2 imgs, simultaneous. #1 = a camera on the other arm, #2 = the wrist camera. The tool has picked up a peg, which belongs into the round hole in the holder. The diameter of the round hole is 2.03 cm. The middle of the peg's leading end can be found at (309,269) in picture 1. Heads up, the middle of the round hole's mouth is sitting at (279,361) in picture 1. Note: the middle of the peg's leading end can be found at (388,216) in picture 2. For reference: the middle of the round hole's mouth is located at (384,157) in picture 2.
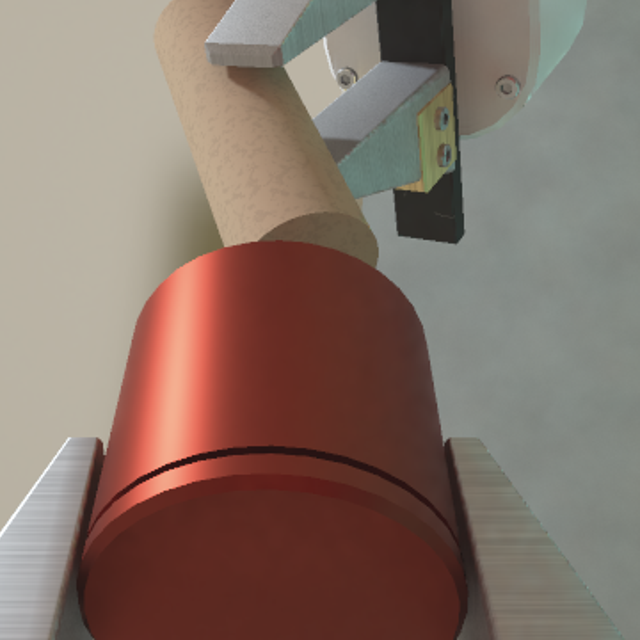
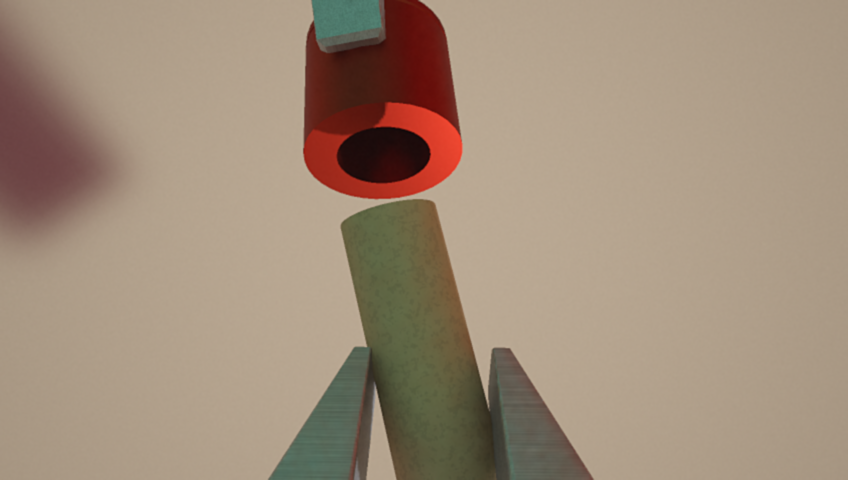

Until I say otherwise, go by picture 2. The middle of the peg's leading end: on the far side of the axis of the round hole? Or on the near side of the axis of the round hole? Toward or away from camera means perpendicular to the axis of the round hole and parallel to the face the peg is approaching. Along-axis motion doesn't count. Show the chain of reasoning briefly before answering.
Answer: Picture 2: tip at (388,216), round hole at (384,157)
Picture 1: tip at (309,269), round hole at (279,361)
Let g be the gap along the axis, d the offset away from picture 2's camera, and s the offset to the right in picture 2
s ≈ 0.1 mm
In picture 2 it looks 11.5 mm out along the axis: 0.8 g + 0.59 d = 11.5
In picture 1 it looks 3.6 mm across the axis (right is positive): -0.98 d - 0.2 s = 3.6
Solving: g = 17.1 mm, d = -3.7 mm
Final answer: Near side
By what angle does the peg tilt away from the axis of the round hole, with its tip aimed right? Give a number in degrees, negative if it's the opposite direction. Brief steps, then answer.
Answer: Tip at (388,216)
30 mm back along its center line: (425,369)
If it were straight, that would be at (397,369)
The difference has a component of 28.5 px right
At about 5.66 px/mm, that's 28.5 / 5.66 = 5.0 mm
Its rear end leans asin(5.0 / 30) = 10° that way, so its tip points left
Final answer: -10
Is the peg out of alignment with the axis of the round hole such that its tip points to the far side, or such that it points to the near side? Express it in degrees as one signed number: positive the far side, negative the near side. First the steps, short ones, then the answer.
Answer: If it were straight, the peg would be seen about 60° from end-on
It's seen about 75° from end-on
Its rear end leans 75 - 60 = 15° to the far side, so its tip points to the near side
Final answer: -15
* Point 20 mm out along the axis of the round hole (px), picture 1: (282,260)
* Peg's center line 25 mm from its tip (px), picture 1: (260,158)
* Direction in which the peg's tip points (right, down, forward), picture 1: [0.26, 0.62, -0.74]
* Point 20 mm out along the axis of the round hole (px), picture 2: (389,239)
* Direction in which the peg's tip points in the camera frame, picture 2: [-0.24, -0.95, 0.19]
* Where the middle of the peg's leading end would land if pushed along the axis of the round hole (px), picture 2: (384,146)
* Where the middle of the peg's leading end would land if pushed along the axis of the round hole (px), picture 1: (310,357)
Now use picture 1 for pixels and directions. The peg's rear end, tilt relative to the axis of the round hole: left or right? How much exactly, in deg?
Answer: 17 degrees left
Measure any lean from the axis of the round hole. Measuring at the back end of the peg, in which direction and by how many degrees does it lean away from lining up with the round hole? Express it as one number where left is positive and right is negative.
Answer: +17°
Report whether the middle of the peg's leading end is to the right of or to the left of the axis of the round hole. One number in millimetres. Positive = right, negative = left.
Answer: +3.6
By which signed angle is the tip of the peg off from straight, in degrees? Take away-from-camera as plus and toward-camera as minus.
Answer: +7°
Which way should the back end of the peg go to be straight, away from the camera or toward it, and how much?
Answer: Away from the camera, 7 degrees.
